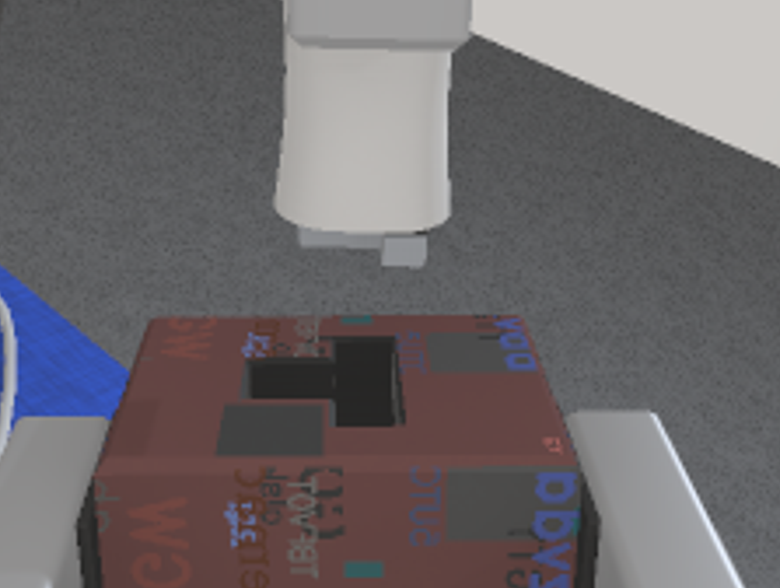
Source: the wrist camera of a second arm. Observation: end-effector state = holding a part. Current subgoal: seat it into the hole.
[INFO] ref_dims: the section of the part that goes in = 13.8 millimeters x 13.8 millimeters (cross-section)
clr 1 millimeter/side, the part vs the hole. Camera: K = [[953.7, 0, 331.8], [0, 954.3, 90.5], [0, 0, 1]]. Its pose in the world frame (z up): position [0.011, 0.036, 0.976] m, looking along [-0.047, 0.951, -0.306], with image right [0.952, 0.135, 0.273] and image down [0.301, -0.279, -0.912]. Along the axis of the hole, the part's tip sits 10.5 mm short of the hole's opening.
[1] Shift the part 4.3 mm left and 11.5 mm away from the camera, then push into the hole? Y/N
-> No. That move goes the wrong way. Swing the part's rear end 2.3 deg left, pivoting on its tip. Shift the part 4.3 mm left and 11.5 mm towards the camera. Then guide it straight in.

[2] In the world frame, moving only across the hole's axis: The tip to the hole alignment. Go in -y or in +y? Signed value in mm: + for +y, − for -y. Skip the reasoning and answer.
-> -11.9

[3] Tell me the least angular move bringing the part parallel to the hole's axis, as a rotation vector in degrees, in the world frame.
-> [0, -2, 0]

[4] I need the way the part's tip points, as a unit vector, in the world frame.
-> [0.25, 0.00, -0.97]

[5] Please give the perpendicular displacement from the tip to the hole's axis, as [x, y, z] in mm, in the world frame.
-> [-2.6, -11.9, -0.8]
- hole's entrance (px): (321, 377)
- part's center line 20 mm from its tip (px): (366, 69)
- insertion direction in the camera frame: [0.01, 0.96, 0.28]
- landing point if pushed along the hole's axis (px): (359, 321)
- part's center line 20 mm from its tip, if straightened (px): (359, 69)
